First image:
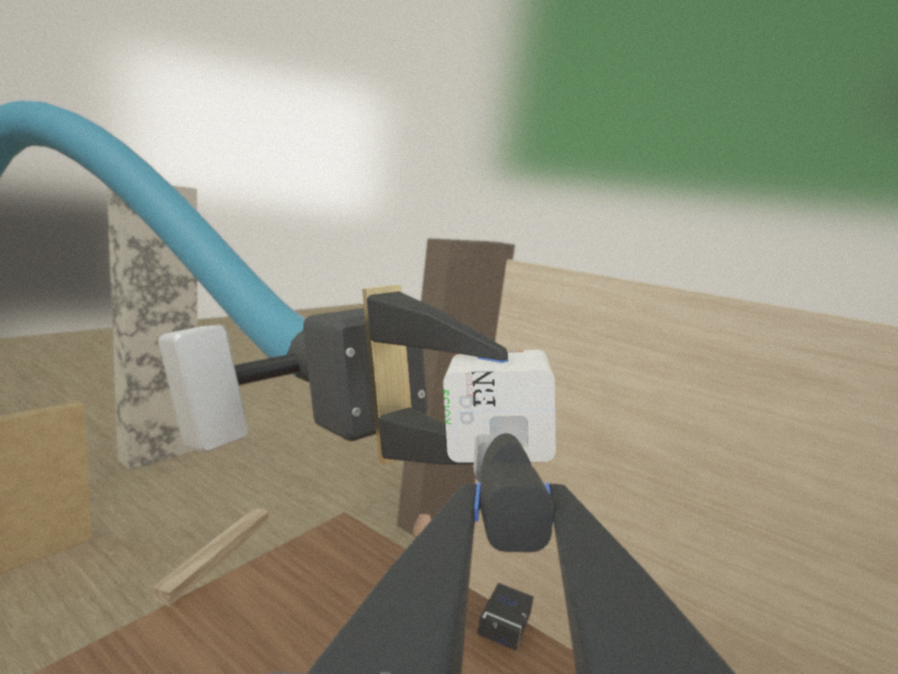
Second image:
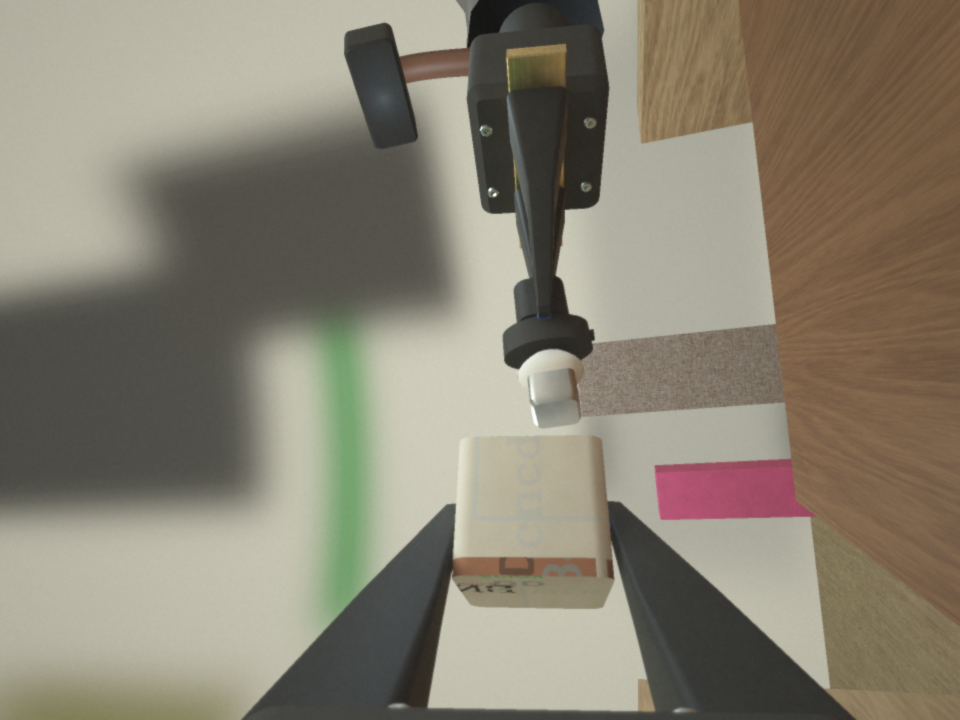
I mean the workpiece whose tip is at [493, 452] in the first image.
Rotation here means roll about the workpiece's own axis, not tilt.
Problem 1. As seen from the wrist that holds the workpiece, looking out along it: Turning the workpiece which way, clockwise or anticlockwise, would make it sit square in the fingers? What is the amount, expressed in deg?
5° anticlockwise
